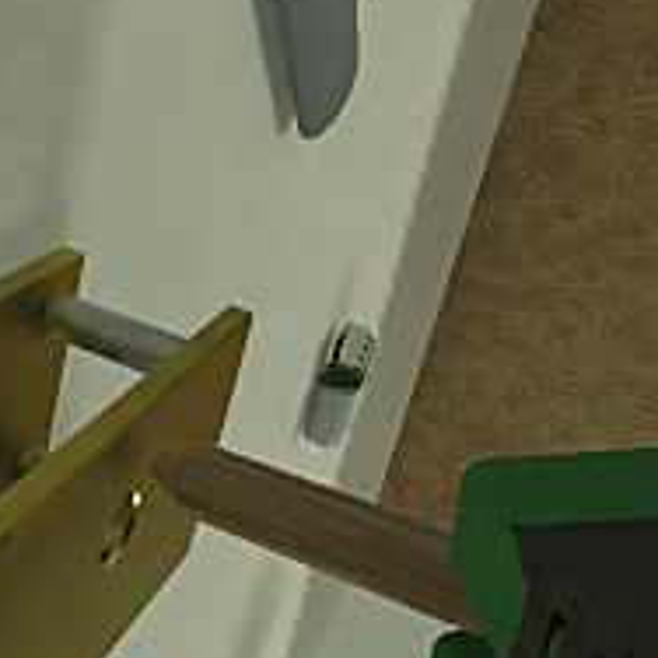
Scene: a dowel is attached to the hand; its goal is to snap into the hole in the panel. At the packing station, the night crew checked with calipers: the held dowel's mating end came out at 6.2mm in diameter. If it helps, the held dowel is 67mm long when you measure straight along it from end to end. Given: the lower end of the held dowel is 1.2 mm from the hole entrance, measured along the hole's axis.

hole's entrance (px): (120, 530)
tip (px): (158, 464)
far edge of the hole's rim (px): (129, 533)
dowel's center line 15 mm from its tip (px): (330, 530)
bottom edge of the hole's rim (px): (104, 566)
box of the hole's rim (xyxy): [101, 494, 137, 566]
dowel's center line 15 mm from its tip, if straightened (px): (332, 540)

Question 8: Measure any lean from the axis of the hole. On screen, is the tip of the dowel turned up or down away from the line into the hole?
down

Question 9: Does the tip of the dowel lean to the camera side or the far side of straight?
It leans to the far side, by 9°.

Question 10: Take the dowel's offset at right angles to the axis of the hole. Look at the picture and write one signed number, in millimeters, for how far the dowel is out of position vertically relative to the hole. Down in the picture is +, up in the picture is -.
-6.4 mm

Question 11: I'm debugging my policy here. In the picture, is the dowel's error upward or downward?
Upward
